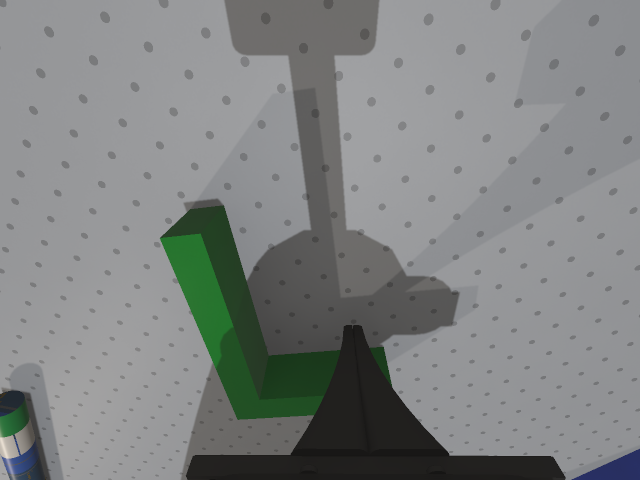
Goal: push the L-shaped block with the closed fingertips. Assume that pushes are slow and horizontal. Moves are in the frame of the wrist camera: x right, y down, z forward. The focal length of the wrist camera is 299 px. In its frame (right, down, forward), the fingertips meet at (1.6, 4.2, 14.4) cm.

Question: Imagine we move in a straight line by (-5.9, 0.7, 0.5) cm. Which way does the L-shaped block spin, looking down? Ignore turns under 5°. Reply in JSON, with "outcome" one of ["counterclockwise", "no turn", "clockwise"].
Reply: {"outcome": "no turn"}
